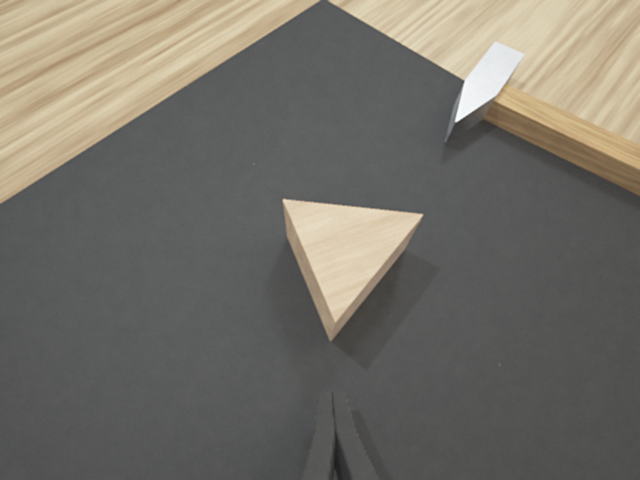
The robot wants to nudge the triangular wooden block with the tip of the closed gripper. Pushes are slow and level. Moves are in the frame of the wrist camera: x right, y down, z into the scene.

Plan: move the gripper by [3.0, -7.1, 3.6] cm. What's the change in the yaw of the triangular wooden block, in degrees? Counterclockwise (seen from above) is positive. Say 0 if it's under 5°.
11
